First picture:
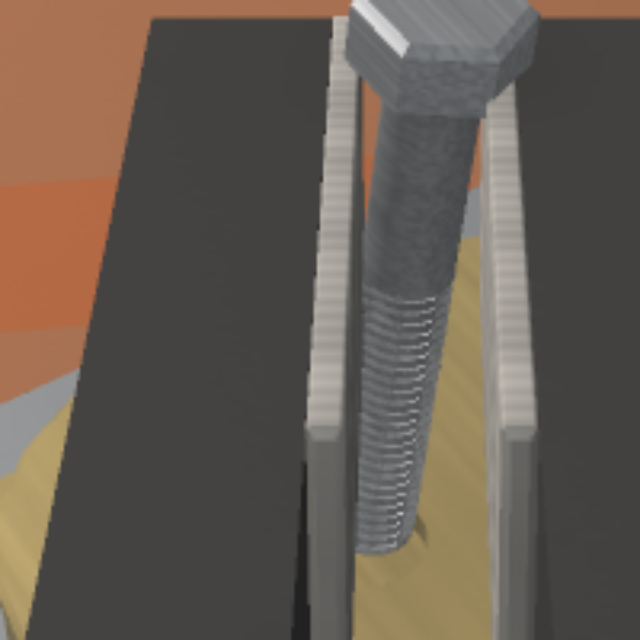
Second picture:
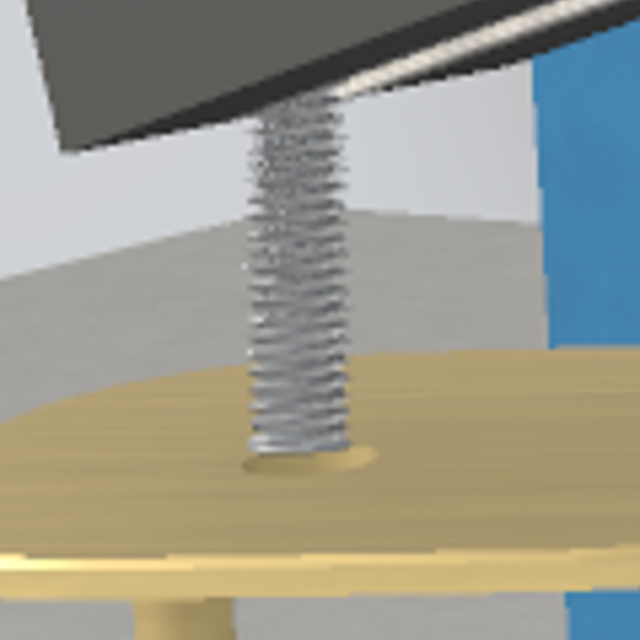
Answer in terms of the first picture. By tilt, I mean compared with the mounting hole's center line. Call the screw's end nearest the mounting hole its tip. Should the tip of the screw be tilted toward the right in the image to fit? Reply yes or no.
yes
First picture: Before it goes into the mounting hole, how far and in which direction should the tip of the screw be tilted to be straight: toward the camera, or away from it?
3° away from the camera
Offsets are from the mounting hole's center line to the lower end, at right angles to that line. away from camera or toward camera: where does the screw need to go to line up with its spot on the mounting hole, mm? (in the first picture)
toward camera, 1 mm
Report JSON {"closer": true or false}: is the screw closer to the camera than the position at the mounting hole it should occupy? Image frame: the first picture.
{"closer": false}
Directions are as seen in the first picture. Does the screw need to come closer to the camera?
Yes.
